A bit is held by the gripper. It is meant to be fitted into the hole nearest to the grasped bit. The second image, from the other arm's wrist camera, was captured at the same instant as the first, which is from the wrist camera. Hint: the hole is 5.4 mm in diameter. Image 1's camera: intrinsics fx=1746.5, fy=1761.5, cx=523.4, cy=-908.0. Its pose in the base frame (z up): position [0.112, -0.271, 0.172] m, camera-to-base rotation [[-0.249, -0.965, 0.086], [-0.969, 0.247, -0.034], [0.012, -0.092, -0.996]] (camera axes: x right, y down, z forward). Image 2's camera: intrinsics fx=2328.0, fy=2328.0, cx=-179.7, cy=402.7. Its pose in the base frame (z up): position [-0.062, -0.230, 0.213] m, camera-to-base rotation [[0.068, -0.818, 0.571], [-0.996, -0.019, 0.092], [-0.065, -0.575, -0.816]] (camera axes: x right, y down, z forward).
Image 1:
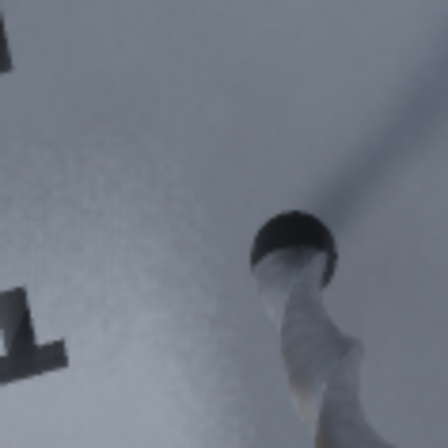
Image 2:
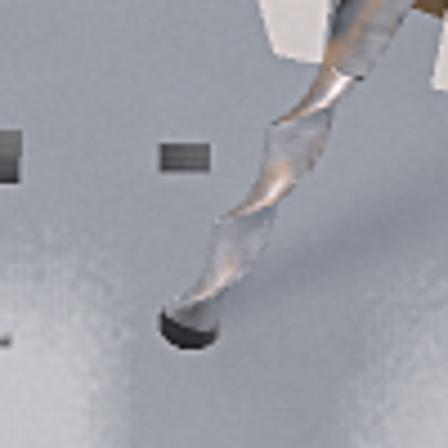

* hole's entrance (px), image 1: (293, 257)
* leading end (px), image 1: (290, 265)
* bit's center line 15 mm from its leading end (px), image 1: (334, 389)
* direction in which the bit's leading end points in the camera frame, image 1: [-0.28, 0.18, 0.94]
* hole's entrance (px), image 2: (190, 324)
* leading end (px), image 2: (189, 318)
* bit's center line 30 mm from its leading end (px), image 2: (334, 73)
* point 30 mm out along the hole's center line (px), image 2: (217, 75)
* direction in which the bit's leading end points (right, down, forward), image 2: [-0.23, 0.57, 0.79]
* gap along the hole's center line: 0.8 mm
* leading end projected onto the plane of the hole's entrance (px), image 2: (188, 324)
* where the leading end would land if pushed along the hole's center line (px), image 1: (291, 258)
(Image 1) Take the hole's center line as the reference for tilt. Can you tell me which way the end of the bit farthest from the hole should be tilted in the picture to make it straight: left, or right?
Left
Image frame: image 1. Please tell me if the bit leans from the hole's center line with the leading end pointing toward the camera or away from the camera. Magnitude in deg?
away, 9°
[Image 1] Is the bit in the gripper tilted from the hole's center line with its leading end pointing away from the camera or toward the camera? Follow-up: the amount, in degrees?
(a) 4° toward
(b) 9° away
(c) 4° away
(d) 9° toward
b
